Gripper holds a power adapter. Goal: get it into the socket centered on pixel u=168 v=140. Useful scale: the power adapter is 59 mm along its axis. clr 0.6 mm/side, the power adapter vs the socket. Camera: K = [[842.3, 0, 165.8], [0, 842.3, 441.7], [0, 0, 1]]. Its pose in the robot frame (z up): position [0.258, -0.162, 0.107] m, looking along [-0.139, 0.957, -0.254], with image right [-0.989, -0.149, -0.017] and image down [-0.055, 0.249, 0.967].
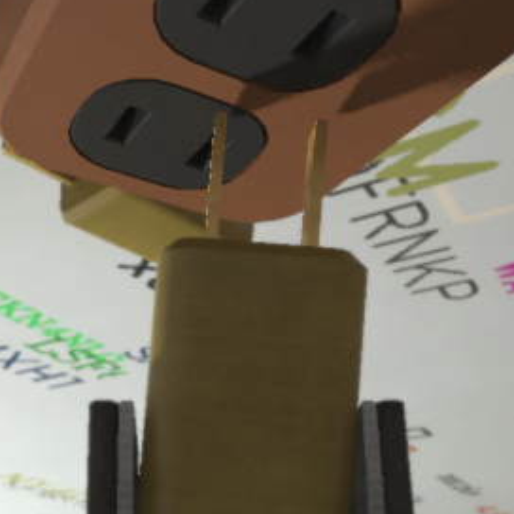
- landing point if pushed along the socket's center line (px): (269, 109)
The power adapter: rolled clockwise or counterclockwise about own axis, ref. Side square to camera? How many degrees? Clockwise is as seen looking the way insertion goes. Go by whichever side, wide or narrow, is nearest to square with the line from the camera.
4.4 degrees clockwise
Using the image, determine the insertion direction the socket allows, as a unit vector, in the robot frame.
[0.00, 0.00, -1.00]
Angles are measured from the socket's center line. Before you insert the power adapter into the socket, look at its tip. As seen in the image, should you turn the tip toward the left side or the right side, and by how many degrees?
The left side, 4.4 degrees
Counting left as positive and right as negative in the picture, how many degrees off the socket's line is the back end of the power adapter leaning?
4.4°
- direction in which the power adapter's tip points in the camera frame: [0.08, -1.00, 0.05]
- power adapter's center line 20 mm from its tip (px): (257, 276)
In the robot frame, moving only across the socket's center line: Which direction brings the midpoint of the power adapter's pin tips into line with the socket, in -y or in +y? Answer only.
+y
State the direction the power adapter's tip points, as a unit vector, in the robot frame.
[-0.03, -0.22, -0.98]
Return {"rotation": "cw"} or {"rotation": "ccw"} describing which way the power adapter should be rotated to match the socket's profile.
{"rotation": "cw"}
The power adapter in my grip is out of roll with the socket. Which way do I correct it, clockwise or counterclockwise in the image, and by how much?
Clockwise, by 27.5°.
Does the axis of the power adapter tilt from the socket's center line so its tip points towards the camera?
yes
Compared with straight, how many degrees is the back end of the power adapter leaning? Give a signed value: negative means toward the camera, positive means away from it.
+11.8°
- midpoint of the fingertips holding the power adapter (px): (240, 428)
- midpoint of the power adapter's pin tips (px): (269, 124)
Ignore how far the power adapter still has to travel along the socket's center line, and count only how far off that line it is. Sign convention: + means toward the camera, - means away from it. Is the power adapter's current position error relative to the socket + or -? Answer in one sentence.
The error is +.
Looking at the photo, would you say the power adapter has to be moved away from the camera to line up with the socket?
Yes
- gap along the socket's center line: 2.3 mm
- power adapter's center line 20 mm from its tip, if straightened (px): (271, 265)
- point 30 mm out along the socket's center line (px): (164, 343)
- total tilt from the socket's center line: 12.6 degrees
